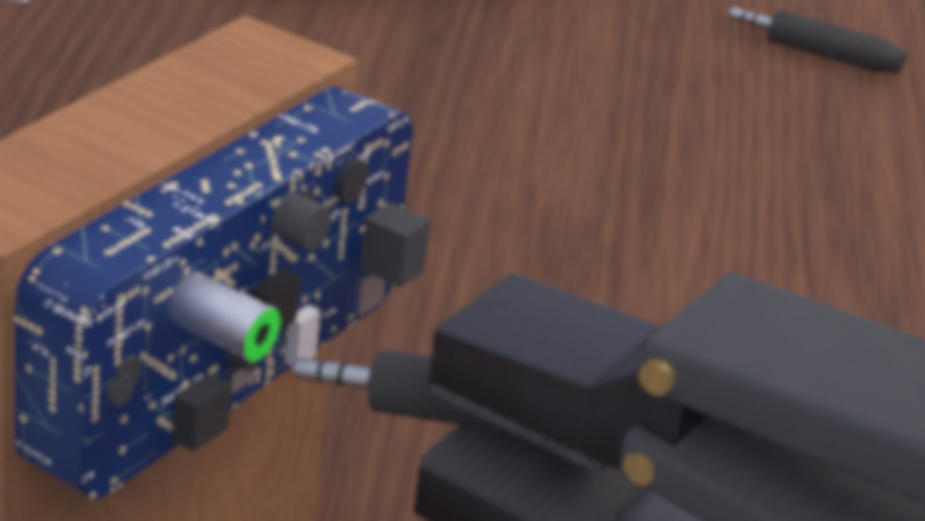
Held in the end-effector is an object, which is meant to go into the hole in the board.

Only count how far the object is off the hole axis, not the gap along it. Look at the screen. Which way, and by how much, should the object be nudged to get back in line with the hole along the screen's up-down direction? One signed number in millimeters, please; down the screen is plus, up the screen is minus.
-2.4 mm
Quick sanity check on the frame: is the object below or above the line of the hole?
Below
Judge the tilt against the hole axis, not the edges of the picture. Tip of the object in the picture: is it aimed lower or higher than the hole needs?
lower
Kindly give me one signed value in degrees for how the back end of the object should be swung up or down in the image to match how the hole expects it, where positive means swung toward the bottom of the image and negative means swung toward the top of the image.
+16°
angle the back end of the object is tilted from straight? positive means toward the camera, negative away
-6°
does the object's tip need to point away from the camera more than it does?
yes
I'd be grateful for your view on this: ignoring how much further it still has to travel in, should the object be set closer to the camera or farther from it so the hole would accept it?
closer
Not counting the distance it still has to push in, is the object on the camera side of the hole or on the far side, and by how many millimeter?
On the far side, 13.6 mm.
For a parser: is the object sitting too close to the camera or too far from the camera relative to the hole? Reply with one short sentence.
It is too far from the camera.
